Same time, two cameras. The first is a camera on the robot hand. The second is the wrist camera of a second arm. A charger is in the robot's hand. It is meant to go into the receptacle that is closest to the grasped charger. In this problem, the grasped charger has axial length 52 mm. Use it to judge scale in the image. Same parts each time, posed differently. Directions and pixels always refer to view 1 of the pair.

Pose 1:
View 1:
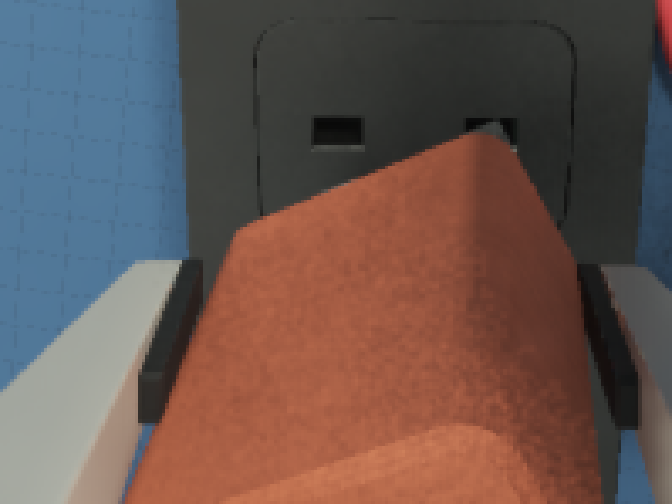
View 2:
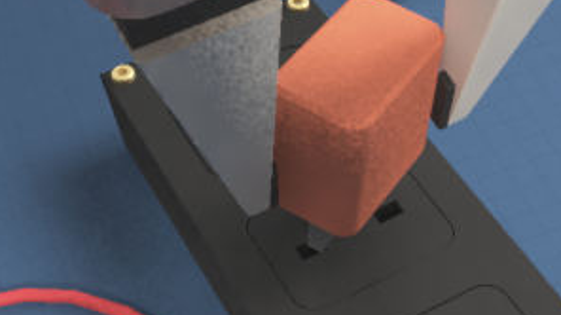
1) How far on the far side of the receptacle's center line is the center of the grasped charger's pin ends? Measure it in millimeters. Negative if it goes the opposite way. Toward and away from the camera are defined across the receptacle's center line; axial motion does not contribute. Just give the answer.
3
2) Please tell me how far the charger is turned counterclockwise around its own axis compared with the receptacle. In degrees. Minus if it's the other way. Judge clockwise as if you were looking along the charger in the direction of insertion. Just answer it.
30
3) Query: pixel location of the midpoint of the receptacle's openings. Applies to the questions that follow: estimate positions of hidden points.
[414, 134]

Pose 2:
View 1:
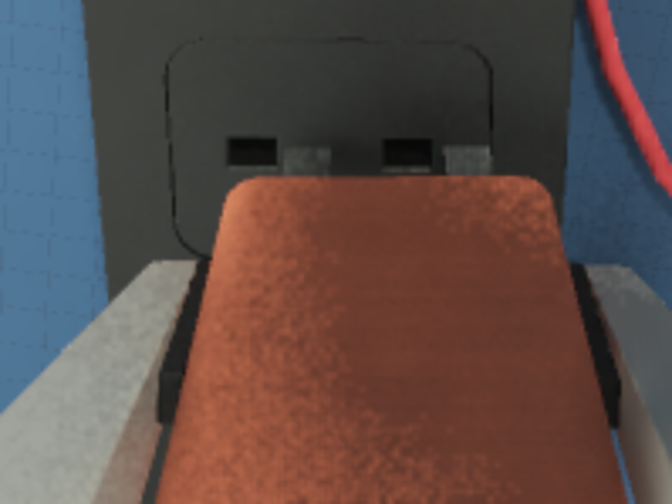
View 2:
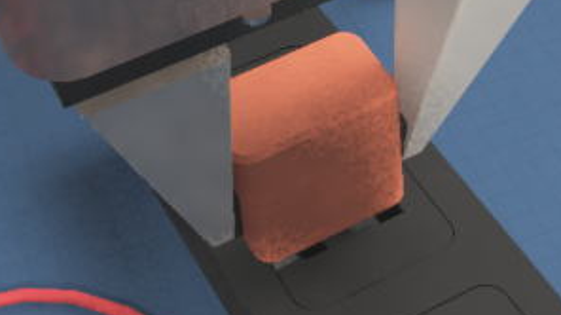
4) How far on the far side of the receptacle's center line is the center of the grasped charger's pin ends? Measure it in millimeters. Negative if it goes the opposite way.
-1
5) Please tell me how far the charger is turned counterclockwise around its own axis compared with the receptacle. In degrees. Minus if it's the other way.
0
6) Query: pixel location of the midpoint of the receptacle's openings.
[330, 154]
